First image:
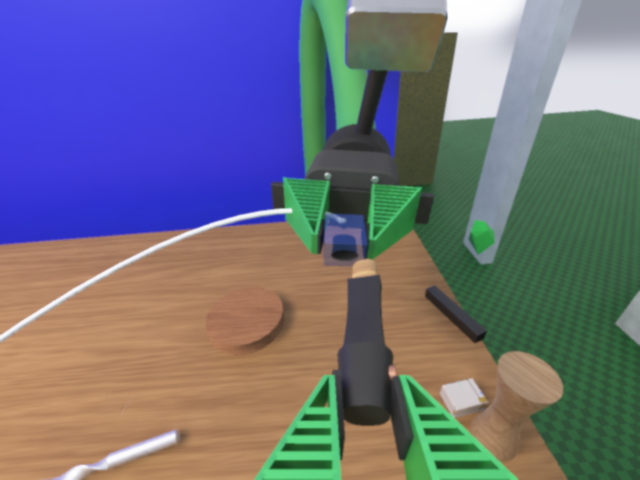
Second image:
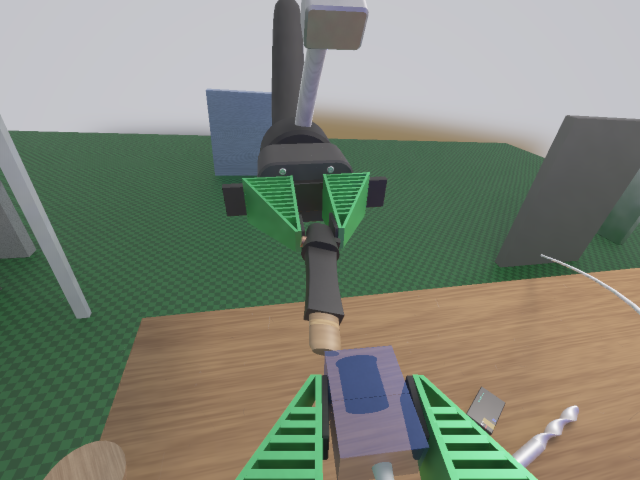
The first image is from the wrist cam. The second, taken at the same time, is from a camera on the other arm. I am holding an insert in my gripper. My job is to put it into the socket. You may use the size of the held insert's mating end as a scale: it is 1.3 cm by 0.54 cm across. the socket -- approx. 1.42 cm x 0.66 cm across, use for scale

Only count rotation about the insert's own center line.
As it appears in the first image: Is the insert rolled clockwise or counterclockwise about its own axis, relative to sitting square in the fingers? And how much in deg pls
counterclockwise, 16 degrees
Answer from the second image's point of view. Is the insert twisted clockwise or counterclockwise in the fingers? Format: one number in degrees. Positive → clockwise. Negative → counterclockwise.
16
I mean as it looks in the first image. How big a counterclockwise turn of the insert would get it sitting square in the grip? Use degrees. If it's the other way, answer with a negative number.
-16
